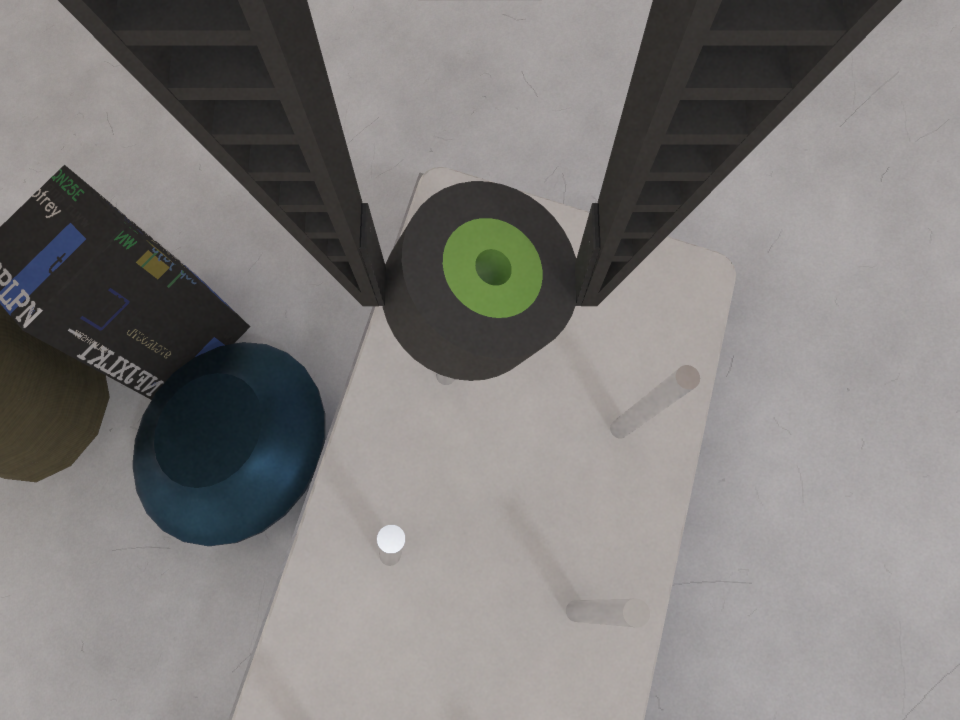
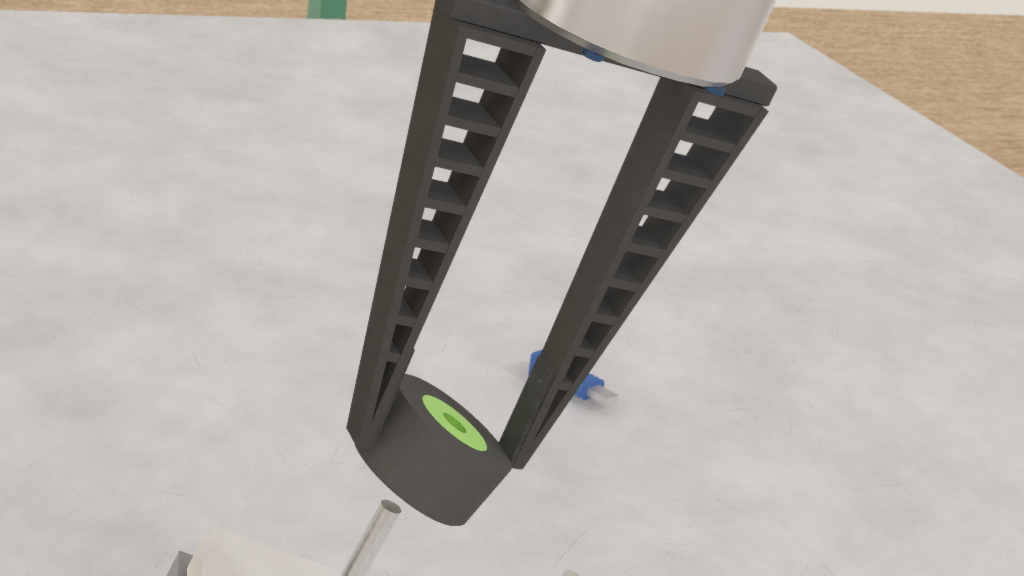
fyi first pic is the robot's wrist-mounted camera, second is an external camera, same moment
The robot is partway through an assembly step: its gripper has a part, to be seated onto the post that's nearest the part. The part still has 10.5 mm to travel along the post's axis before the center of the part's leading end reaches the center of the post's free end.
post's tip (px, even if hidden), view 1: (463, 308)
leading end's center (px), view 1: (464, 298)
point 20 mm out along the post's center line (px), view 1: (471, 276)
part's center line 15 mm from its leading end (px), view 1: (486, 274)
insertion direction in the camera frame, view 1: [-0.11, 0.28, 0.95]
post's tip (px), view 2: (391, 506)
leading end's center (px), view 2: (408, 477)
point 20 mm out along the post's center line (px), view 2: (425, 445)
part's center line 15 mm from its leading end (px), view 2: (444, 434)
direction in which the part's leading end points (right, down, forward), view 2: [-0.63, 0.75, 0.17]
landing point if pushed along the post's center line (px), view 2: (390, 509)
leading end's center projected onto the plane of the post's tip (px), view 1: (460, 314)

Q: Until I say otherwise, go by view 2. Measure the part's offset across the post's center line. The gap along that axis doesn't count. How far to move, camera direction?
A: 2 mm away from the camera.

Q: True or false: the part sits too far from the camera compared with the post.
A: False

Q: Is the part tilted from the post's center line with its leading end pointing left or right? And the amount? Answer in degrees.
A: left, 10.8°

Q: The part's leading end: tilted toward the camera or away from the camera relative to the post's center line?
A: toward

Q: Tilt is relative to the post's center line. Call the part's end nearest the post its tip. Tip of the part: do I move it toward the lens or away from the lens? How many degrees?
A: Away from the lens, 7.3°
